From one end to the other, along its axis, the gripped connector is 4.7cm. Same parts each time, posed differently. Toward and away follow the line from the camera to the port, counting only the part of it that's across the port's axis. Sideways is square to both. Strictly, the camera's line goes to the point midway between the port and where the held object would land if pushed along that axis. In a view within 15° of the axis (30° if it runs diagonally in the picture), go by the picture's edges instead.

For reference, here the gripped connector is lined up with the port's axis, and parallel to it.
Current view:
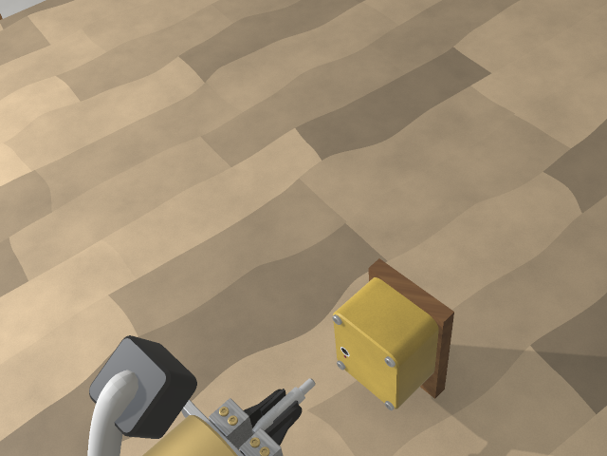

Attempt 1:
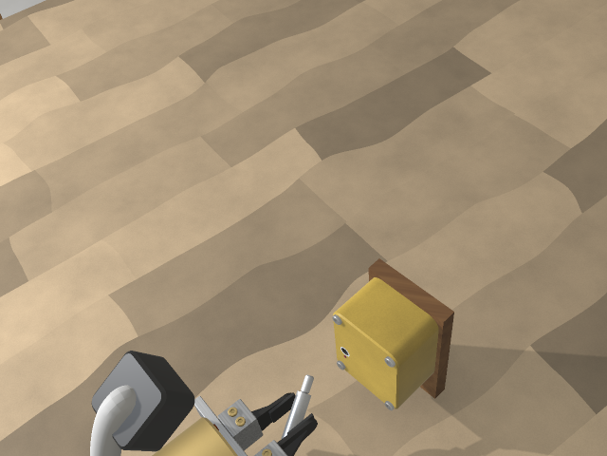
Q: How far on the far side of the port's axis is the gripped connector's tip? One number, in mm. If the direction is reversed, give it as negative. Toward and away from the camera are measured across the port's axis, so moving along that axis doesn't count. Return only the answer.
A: +1.4
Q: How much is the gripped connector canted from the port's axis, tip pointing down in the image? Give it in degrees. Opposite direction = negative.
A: -29

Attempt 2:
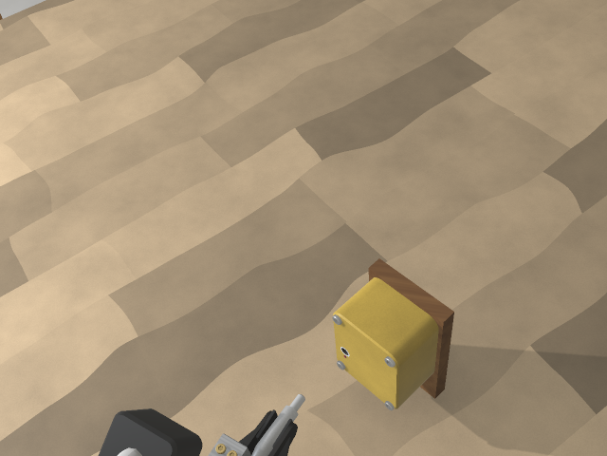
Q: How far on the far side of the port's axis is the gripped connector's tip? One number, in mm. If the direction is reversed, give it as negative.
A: -1.2
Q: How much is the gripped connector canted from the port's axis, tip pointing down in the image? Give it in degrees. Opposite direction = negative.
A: -10

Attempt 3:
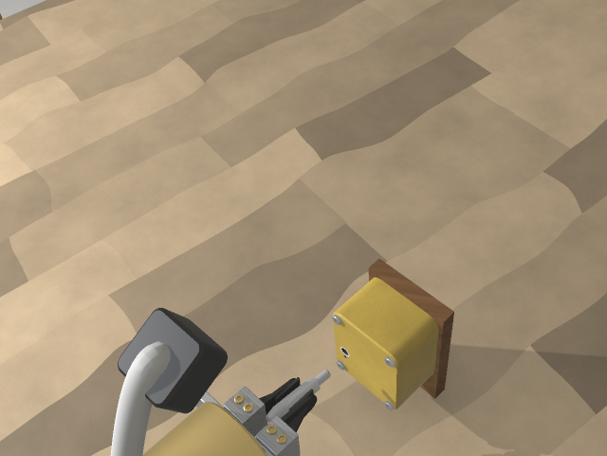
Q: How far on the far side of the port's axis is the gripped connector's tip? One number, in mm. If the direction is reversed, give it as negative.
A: -5.5
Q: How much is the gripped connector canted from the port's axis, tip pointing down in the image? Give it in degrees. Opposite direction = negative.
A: +3
